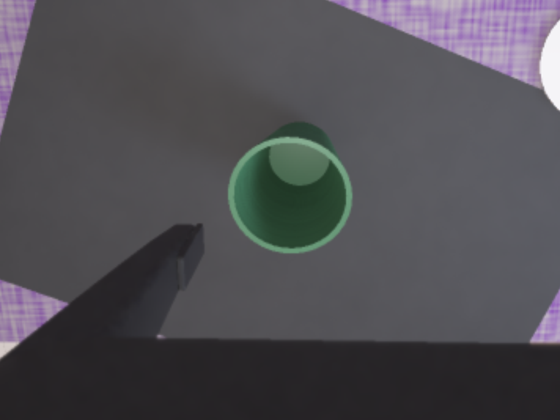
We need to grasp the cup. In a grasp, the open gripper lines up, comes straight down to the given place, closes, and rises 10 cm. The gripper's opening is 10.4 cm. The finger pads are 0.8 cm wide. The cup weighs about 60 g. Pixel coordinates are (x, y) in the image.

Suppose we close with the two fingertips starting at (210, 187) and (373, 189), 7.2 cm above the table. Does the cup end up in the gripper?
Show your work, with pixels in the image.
Way in: clear.
The fingers overlap it by 1.3 cm from their tips.
Width at the pads: 7.5 cm
Once gripped, the pads press on it head-on.
Weight: about 60 g
Center of mass: (295, 172), 0.3 cm horizontally from the middle of where it's gripped
The pads can hold that.
Answer: Yes.
